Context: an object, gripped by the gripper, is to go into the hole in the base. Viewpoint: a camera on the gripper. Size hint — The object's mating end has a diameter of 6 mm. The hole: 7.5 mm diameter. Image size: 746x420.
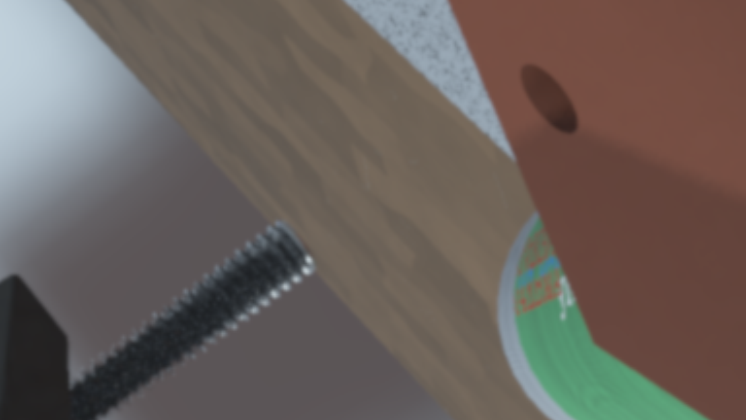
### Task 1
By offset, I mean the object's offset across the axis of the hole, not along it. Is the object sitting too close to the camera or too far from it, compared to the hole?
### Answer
Too far
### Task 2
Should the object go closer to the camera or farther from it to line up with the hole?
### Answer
Closer
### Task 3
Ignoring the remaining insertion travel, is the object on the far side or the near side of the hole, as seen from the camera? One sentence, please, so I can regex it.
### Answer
It is on the far side.
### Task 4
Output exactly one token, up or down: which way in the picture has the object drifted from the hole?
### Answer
up
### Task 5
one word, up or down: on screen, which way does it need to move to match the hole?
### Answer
down
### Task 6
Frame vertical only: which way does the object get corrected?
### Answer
Toward the bottom
